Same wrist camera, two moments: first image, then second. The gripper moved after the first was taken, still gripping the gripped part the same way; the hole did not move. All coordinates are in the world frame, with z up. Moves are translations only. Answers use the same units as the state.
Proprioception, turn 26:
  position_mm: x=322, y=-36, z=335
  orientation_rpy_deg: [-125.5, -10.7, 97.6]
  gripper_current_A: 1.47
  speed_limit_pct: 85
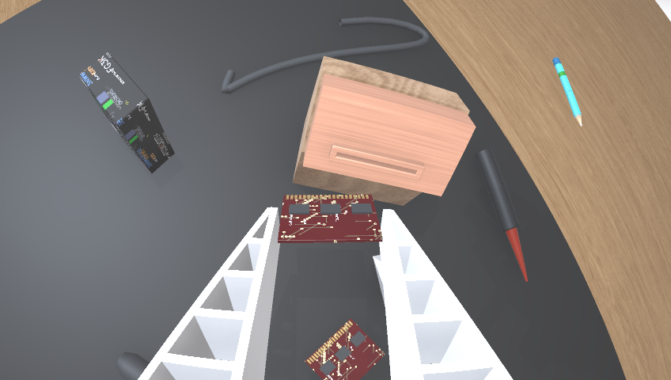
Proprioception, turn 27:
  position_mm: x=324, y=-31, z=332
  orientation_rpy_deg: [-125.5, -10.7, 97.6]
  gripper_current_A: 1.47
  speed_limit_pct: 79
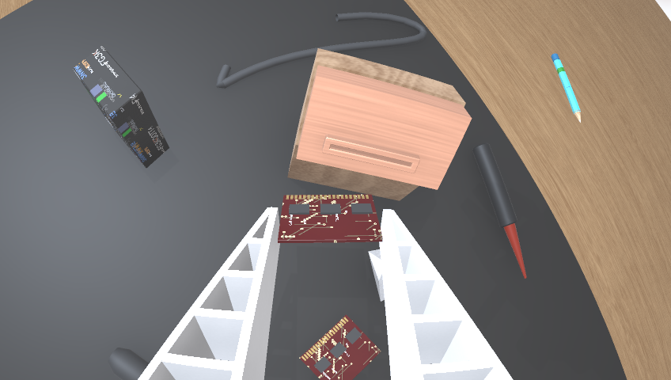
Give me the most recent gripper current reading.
1.47 A

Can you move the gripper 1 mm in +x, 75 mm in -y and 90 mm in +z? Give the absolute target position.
x=325, y=-106, z=422

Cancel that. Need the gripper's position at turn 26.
x=322, y=-36, z=335
